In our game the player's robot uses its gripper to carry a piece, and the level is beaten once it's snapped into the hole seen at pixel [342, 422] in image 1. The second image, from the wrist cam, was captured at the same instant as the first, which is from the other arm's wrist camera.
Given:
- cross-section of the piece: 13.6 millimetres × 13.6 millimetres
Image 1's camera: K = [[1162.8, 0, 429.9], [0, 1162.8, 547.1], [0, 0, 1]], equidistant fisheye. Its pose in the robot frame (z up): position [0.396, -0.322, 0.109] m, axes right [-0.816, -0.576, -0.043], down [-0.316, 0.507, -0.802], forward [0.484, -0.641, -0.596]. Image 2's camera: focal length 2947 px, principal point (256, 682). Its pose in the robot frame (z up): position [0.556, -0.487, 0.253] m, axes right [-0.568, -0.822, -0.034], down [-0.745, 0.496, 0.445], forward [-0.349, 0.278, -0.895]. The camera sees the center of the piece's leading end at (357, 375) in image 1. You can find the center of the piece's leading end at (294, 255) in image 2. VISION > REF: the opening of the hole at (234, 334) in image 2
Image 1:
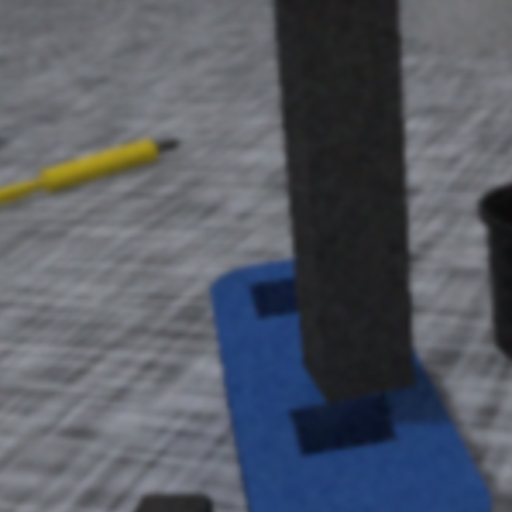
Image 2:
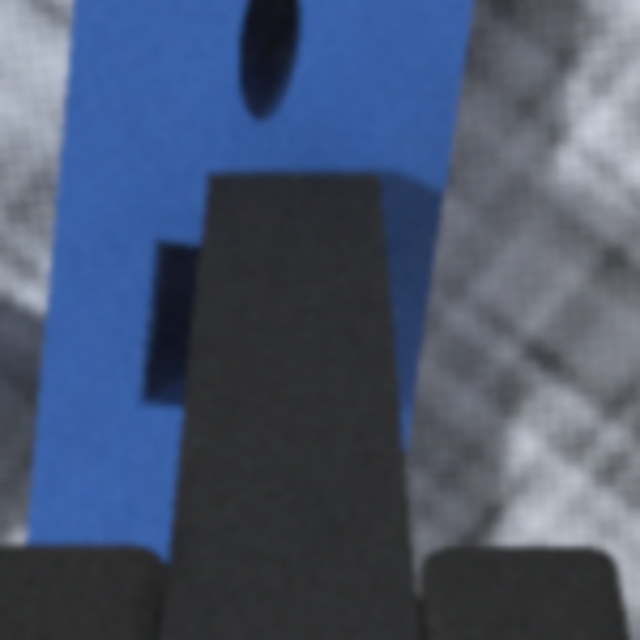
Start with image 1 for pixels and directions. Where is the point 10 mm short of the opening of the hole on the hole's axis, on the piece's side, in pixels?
(337, 362)

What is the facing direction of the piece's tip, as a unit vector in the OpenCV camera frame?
[0.03, 0.82, 0.58]

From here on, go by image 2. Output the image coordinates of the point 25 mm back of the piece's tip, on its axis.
(293, 358)

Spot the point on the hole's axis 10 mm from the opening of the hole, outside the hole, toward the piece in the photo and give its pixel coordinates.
(229, 377)

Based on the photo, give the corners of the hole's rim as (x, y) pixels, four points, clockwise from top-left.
(158, 242), (330, 263), (309, 423), (141, 403)

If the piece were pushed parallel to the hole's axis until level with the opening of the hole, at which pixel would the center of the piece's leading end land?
(295, 244)

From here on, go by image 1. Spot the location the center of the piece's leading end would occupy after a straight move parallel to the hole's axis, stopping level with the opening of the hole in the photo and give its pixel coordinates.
(359, 392)

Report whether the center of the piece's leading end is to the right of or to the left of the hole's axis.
right

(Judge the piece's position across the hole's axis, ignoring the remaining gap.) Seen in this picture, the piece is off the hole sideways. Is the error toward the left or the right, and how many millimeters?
Toward the right, 3 mm

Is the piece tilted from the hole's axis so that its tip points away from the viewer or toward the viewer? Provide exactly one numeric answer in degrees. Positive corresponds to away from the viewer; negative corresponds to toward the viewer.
-1

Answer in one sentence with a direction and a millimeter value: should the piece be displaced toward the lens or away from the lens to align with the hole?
It should be displaced 9 mm toward the lens.

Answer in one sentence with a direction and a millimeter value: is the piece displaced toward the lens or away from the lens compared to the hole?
It is displaced 9 mm away from the lens.

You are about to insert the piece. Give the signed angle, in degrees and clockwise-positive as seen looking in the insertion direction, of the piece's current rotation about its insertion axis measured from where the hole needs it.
-7°

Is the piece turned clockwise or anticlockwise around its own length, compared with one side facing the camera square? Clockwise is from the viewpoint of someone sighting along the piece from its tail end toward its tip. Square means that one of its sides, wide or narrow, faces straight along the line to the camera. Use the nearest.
anticlockwise
